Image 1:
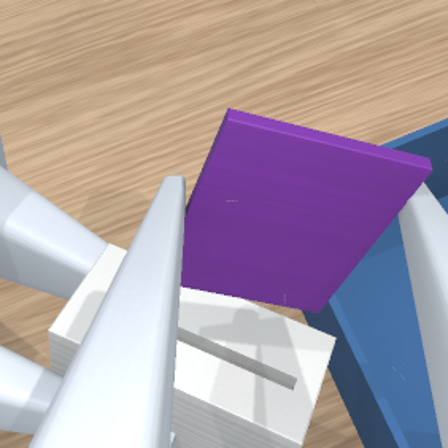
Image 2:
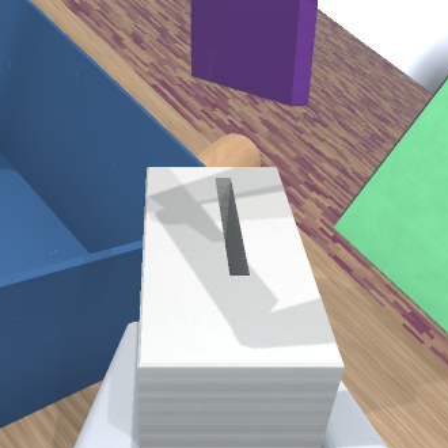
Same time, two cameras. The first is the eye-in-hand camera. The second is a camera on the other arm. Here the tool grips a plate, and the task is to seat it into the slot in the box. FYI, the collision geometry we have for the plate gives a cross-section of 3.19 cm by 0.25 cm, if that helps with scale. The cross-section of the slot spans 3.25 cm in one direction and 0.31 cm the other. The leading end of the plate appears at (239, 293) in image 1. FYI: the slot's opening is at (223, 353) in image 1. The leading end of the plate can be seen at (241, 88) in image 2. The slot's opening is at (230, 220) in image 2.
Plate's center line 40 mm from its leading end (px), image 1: (324, 152)
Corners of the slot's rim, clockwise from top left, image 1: (157, 317), (297, 378), (293, 390), (151, 328)
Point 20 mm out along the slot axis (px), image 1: (237, 300)
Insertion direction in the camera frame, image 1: [-0.13, 0.70, 0.70]
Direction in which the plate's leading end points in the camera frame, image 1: [-0.29, 0.65, 0.70]
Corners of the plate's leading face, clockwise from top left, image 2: (191, 76), (204, 75), (308, 105), (291, 107)
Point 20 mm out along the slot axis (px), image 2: (240, 104)
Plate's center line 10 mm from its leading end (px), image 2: (243, 12)
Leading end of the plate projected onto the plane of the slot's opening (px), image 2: (229, 220)
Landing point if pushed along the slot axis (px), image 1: (223, 352)
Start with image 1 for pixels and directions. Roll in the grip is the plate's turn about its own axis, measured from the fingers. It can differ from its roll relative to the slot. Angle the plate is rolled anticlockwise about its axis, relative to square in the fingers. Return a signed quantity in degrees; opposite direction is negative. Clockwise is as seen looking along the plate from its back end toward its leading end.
-0.6
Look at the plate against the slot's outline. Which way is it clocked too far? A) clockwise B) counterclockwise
B
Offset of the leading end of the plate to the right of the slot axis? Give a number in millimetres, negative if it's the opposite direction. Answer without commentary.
0
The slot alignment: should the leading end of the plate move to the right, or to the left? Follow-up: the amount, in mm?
0 mm
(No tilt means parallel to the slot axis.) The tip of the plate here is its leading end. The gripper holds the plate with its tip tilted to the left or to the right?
The tip is tilted to the left.
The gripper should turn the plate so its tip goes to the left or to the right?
So the tip goes to the right.
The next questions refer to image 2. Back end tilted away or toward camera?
away
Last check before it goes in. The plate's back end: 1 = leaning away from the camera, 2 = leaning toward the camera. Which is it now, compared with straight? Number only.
1
